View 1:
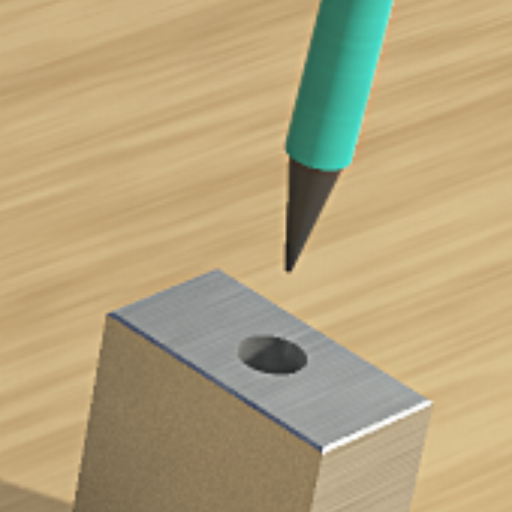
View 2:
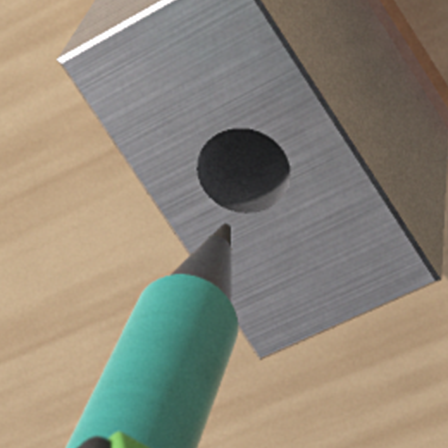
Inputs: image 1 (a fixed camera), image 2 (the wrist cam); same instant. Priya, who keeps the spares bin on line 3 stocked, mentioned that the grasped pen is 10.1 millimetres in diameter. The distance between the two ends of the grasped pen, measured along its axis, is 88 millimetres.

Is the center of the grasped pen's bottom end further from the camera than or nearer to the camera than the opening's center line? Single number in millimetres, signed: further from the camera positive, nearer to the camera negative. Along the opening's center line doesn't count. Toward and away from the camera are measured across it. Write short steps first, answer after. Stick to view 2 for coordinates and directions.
View 2: leading end at (226, 227), opening at (243, 171)
View 1: leading end at (288, 271), opening at (271, 354)
Let g be the gap along the axis, d the offset away from view 2's camera, and s the offset to the right in view 2
s ≈ 0.0 mm
In view 2 it looks 6.4 mm out along the axis: 0.44 g + 0.9 d = 6.4
In view 1 it looks 12.8 mm out along the axis: 0.85 g + 0.52 d - 0.05 s = 12.8
Solving: g = 15.3 mm, d = -0.4 mm
=> -0.4

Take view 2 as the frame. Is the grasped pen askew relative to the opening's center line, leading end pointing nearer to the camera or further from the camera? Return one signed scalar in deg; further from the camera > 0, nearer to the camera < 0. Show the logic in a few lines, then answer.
If it were straight, the grasped pen would be seen about 28° from end-on
It's seen about 28° from end-on
Its rear end leans 28 - 28 = 0°
=> 0
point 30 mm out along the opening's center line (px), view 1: (305, 184)
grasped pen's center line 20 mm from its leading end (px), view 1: (317, 156)
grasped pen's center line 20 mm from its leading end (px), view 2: (188, 317)
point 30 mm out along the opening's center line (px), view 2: (204, 297)
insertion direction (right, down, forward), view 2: [0.26, -0.36, 0.90]
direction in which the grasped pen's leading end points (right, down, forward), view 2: [0.31, -0.34, 0.89]
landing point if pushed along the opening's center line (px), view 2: (244, 168)
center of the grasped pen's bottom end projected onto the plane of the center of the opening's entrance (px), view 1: (271, 356)
